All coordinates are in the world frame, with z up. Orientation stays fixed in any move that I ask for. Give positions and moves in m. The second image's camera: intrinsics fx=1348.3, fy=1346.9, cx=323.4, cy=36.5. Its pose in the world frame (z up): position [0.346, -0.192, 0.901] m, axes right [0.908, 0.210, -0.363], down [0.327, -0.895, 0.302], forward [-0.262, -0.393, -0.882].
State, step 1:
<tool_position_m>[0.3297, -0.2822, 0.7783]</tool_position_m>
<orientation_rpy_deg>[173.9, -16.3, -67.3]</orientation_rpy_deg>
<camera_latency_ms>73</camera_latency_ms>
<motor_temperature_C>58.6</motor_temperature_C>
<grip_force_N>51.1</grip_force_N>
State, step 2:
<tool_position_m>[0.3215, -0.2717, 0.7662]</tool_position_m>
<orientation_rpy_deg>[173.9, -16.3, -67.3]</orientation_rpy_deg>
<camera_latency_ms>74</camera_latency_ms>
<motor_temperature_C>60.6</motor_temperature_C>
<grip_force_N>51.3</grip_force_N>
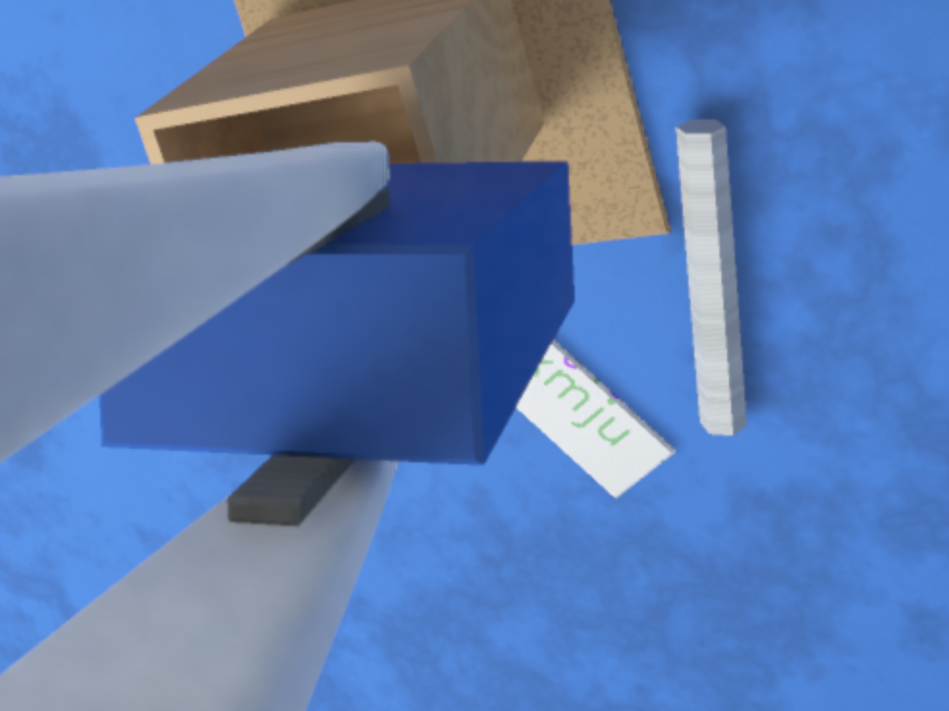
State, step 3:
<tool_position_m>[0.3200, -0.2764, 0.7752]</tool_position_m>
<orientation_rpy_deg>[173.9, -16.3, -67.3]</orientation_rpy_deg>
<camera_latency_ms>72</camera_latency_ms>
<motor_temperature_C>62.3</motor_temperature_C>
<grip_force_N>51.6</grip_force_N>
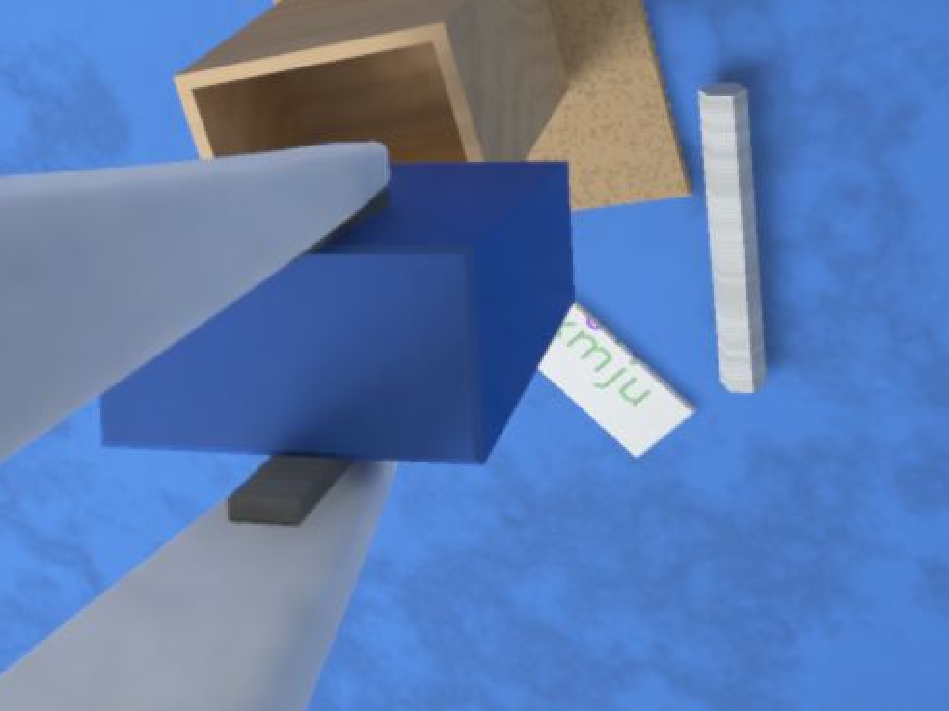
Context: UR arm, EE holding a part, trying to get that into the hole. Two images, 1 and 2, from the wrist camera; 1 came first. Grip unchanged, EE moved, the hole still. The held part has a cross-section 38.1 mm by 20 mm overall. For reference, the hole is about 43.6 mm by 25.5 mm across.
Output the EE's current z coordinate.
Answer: 0.7752 m
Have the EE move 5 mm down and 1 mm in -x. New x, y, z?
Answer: [0.3190, -0.2764, 0.7702]
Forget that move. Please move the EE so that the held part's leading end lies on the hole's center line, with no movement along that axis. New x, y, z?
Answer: [0.2963, -0.2769, 0.7752]
